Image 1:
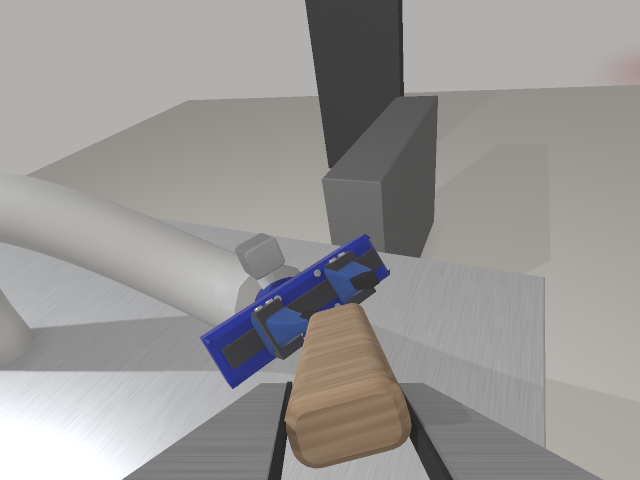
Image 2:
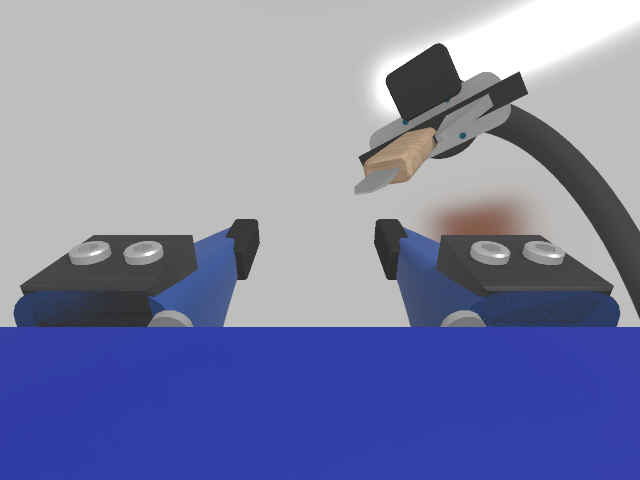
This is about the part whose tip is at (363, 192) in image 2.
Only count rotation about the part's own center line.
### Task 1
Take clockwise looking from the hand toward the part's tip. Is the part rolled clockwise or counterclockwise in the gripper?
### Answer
counterclockwise

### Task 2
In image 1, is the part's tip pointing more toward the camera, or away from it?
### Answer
away

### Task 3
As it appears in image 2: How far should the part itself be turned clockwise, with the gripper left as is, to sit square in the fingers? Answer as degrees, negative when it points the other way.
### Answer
-15.8

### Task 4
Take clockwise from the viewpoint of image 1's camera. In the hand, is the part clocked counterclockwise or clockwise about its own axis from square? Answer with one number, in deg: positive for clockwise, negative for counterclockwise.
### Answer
-15.8

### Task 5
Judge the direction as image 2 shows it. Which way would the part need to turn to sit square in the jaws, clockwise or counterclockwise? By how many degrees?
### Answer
counterclockwise, 15.8 degrees
